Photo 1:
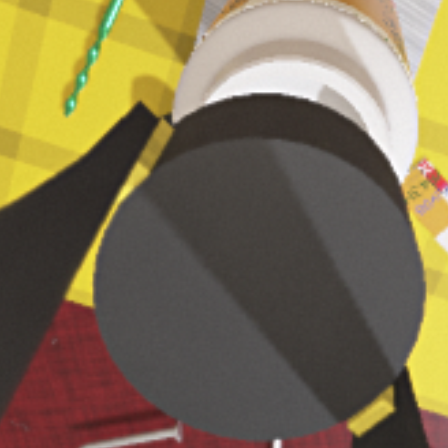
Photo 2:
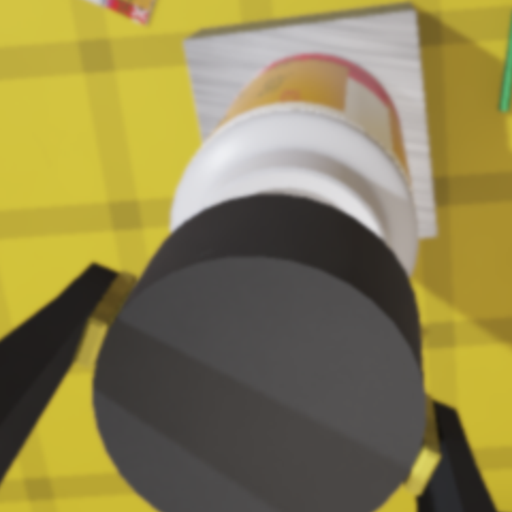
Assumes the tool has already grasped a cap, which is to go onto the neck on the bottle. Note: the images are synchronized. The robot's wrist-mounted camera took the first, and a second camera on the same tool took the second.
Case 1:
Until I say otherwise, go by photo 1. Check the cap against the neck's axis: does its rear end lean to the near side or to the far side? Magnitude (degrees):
near side, 2 deg
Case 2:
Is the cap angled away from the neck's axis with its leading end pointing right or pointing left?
left
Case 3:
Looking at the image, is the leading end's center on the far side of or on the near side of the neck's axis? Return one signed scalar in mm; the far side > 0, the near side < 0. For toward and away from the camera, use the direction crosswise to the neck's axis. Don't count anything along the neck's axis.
+1.2
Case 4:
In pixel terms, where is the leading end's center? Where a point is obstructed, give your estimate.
(268, 231)
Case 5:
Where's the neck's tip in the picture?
(289, 158)
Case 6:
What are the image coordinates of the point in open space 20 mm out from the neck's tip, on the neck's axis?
(281, 200)
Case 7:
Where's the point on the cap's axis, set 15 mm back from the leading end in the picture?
(263, 271)
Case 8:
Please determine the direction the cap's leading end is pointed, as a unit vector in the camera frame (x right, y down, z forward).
[-0.04, -0.38, 0.92]
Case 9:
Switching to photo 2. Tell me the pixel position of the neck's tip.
(288, 270)
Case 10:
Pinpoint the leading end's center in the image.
(278, 329)
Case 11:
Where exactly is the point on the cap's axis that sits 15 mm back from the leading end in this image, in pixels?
(266, 379)
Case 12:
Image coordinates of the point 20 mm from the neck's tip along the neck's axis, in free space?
(278, 313)
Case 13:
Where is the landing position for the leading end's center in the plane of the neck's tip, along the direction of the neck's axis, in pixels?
(292, 262)
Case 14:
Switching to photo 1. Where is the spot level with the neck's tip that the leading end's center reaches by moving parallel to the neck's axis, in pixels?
(282, 164)
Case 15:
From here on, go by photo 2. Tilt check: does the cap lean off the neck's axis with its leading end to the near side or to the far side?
near side
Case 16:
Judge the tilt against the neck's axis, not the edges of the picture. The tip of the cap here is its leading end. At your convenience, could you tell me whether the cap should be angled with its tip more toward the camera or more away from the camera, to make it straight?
Away
